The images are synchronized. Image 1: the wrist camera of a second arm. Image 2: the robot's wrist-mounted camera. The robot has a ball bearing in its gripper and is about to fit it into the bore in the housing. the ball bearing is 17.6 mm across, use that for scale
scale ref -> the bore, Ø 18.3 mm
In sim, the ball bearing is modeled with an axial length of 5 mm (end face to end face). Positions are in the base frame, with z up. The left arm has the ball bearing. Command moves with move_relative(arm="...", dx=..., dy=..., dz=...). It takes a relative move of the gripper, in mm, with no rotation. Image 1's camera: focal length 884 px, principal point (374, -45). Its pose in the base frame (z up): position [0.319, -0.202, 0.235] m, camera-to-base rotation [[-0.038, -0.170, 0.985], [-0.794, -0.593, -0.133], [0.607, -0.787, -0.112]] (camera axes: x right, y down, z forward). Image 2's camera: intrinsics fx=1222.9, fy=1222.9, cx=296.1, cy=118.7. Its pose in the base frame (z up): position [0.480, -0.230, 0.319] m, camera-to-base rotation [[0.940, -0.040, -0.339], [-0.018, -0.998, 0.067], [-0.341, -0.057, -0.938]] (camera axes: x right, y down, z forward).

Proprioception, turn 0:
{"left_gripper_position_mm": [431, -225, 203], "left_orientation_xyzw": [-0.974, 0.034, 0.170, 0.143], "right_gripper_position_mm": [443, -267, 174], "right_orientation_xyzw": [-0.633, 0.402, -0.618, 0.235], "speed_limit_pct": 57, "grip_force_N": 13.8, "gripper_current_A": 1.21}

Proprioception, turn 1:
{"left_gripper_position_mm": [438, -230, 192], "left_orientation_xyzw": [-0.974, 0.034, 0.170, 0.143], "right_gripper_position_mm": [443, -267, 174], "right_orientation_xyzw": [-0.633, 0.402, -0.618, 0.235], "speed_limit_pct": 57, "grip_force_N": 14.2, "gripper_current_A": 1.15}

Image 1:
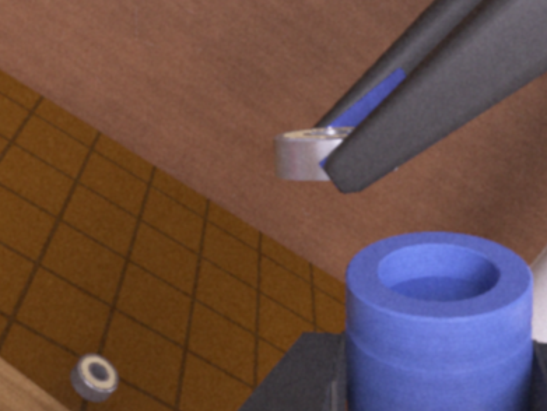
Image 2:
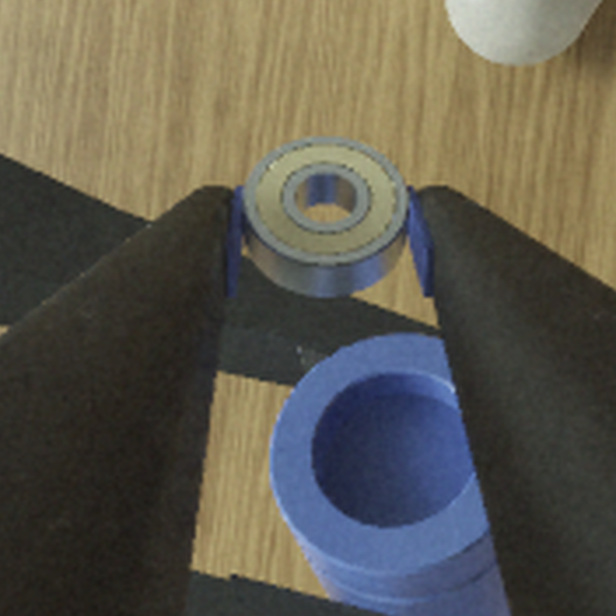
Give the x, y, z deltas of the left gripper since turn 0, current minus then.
[7, -5, -11]
